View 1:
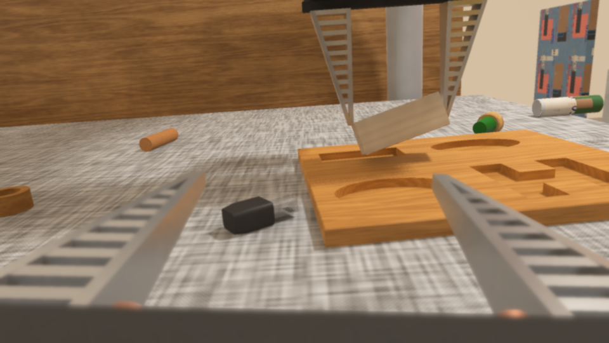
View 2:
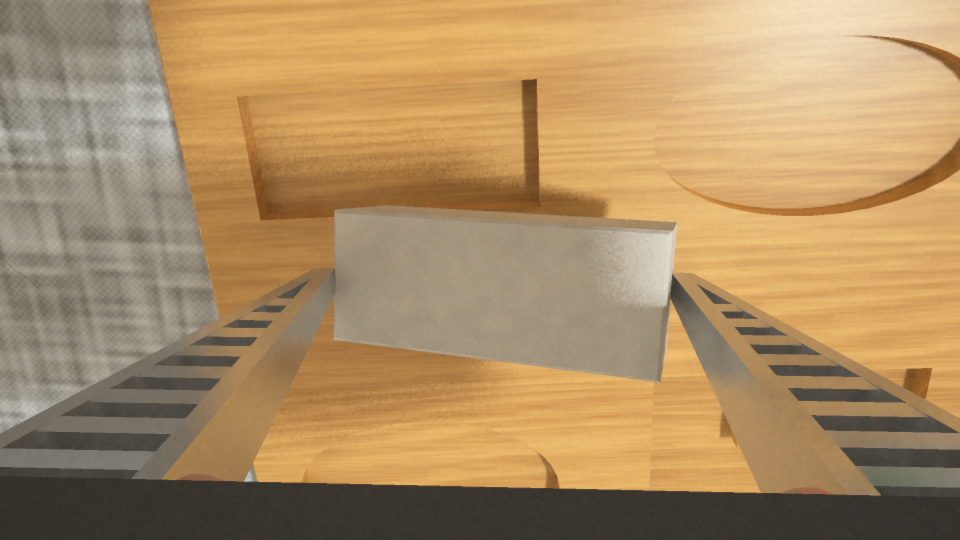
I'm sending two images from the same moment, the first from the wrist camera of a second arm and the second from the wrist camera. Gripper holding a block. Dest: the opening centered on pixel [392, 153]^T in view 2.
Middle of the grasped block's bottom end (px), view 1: (404, 140)
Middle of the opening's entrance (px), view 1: (360, 154)
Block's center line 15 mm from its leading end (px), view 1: (396, 118)
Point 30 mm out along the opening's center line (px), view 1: (359, 112)
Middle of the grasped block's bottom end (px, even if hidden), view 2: (520, 273)
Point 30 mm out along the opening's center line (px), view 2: (361, 192)
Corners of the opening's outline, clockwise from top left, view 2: (236, 96), (536, 79), (540, 207), (260, 220)
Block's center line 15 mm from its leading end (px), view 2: (498, 284)
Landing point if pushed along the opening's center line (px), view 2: (519, 251)
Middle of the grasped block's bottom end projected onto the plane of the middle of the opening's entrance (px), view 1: (404, 158)

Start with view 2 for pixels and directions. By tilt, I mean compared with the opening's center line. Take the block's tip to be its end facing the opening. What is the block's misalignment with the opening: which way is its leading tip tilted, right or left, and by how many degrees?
Right, 19 degrees

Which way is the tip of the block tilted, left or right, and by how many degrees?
Right, 19 degrees

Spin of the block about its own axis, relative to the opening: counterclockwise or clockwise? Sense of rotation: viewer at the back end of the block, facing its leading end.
Clockwise

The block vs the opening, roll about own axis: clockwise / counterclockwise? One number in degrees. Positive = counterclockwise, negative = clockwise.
-3

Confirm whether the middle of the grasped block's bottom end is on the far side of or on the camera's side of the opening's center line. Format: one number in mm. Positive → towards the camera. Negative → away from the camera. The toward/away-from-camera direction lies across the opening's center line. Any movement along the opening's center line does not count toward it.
-13.7

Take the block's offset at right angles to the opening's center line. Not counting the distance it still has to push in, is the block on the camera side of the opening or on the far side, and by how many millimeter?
On the far side, 13.7 mm.

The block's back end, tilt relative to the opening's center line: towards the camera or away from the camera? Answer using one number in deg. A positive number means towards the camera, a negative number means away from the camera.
+10

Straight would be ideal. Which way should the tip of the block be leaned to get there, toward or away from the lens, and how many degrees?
Toward the lens, 10°

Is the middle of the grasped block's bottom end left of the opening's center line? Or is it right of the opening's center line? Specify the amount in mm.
29.9 mm right

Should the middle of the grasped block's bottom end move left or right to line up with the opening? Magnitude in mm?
29.9 mm left
